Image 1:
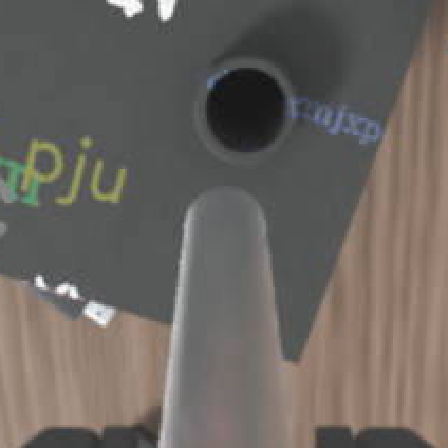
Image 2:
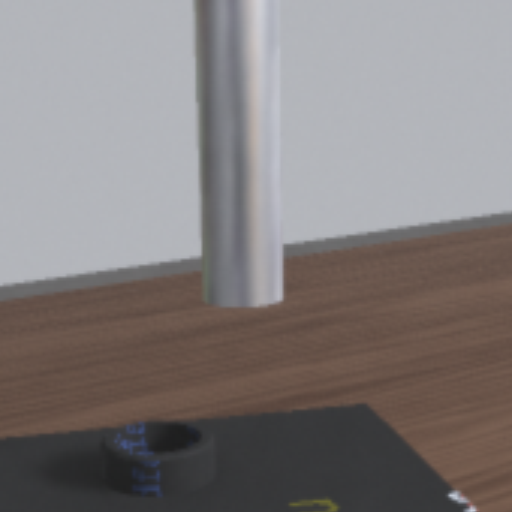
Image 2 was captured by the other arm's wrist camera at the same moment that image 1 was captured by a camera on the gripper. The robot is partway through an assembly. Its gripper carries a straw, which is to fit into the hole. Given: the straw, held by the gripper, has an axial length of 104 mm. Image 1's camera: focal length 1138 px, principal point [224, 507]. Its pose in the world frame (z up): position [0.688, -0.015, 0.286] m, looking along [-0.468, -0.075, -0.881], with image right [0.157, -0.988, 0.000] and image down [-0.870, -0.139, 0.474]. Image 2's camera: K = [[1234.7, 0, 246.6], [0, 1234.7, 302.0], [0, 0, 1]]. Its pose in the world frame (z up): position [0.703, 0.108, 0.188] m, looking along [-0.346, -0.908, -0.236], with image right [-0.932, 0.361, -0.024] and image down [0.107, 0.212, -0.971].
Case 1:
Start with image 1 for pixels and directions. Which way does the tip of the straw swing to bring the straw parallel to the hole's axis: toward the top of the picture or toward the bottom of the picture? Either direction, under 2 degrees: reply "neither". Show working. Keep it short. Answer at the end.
Tip at [225, 227]
50 mm back along its center line: [226, 394]
If it were straight, that would be at [226, 394]
The difference has a component of 0.0 px toward the bottom of the picture
At about 12.11 px/mm, that's 0.0 / 12.11 = 0.0 mm
Its tail end leans asin(0.0 / 50) = 0° that way
Answer: neither

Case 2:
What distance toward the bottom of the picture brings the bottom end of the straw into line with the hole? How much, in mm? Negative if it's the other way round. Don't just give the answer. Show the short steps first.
Tip at [225, 227], hole at [246, 111]
Gap along the axis ≈ 15.5 mm
Pushed straight in, it lands at [225, 195]
Its miss has a component of 84.6 px toward the bottom of the picture
Scale that way ≈ 8.21 px/mm
Offset = 84.6 / 8.21 = 10.3 mm
Answer: -10.3
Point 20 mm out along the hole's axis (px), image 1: [249, 142]
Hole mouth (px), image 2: [157, 437]
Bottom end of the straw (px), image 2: [243, 297]
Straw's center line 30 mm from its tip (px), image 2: [236, 29]
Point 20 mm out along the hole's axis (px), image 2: [150, 267]
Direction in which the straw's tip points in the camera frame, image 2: [0.02, 0.97, 0.24]
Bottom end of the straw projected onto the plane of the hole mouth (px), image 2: [246, 426]

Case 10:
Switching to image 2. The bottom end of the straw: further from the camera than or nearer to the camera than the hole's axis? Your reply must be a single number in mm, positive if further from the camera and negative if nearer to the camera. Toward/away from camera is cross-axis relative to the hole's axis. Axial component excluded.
2.5

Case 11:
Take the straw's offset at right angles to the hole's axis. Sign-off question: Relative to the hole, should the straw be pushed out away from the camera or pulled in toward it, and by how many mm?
In toward the camera, 2.5 mm
